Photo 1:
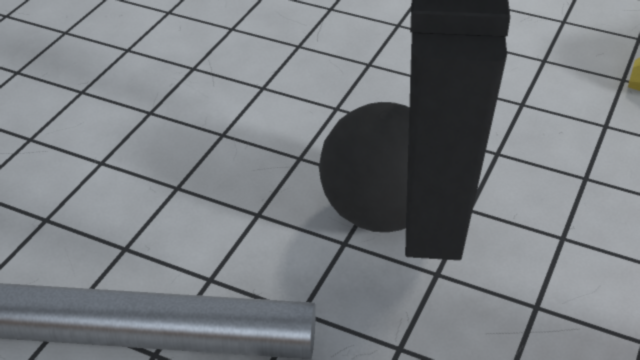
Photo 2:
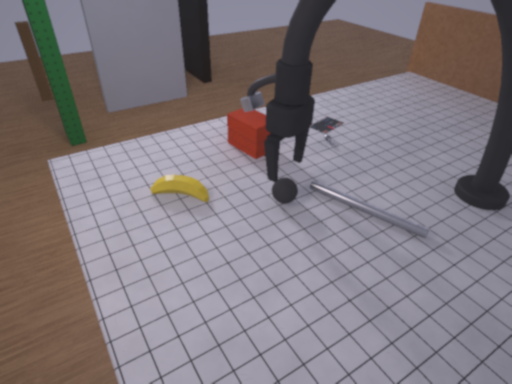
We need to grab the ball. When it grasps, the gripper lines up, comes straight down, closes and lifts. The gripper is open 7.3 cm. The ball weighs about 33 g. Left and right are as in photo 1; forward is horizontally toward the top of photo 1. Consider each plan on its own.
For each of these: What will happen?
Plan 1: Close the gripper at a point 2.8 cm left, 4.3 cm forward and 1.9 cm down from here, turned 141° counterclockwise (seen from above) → It slips out as the fingers close.
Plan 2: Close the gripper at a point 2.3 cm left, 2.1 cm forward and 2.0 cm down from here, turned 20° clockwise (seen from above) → It's held firmly, and lifts cleanly.
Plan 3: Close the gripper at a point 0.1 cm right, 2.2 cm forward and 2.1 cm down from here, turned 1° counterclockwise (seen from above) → It's held firmly, and lifts cleanly.
